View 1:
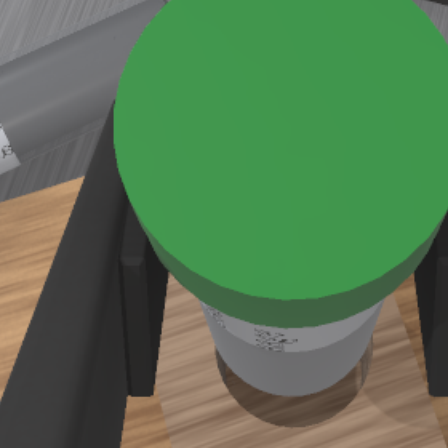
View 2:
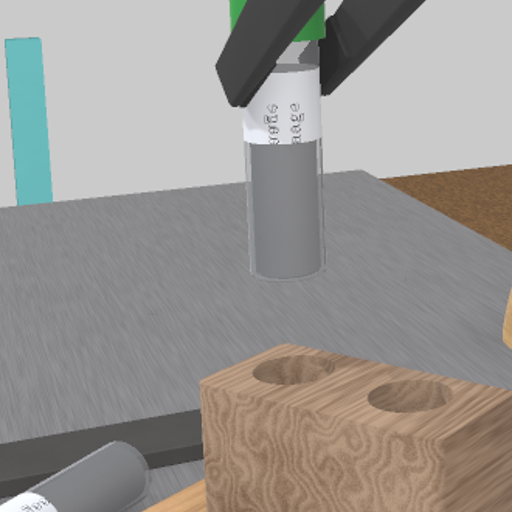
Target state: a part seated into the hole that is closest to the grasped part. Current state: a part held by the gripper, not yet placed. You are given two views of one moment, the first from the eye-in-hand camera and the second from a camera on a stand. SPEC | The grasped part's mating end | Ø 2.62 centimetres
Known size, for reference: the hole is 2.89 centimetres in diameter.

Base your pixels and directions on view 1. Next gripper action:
It's lined up and straight, so slide it straight in.
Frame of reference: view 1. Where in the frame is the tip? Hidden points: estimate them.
[291, 307]
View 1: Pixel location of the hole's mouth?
[294, 341]
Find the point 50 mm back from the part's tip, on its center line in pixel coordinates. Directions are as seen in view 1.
[291, 235]
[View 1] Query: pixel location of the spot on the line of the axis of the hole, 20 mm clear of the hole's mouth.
[294, 323]
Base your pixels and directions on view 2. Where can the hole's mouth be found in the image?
[294, 369]
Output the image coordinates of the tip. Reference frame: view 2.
[288, 272]
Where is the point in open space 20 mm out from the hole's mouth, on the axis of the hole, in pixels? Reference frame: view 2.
[291, 315]
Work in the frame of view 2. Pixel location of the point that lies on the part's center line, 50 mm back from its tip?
[282, 131]
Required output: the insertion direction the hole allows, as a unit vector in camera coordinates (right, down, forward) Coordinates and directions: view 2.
[0.01, 0.99, 0.16]
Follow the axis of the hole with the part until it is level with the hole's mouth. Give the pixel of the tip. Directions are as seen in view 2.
[293, 369]
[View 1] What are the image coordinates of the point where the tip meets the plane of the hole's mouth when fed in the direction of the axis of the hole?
[291, 341]
